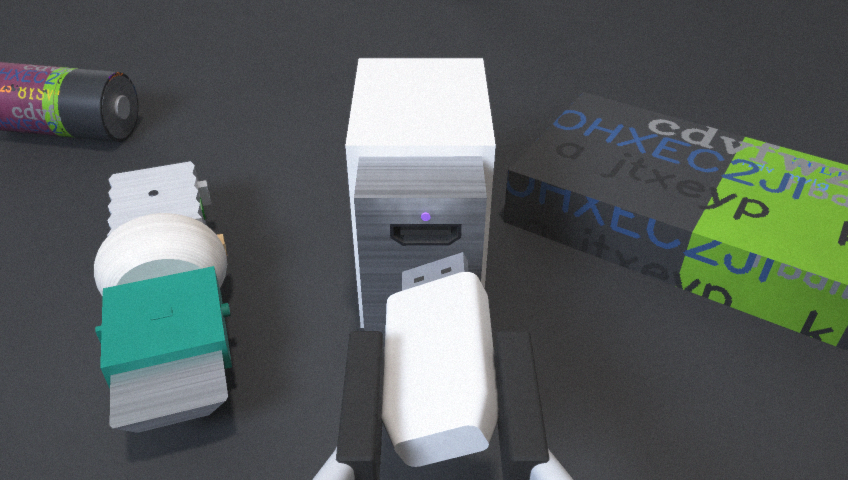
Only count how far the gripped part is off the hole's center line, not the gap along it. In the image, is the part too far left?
No
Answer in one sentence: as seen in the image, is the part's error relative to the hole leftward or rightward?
Its error is rightward.
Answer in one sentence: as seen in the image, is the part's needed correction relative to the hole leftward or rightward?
Its needed correction is leftward.
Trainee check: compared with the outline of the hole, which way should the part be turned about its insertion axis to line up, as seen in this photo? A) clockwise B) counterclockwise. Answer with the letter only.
A
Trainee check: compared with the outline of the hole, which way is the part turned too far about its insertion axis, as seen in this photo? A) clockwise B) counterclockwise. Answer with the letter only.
B
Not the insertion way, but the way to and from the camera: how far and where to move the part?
2.3 mm closer to the camera
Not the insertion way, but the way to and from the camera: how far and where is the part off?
2.3 mm too far from the camera
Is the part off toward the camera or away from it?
away
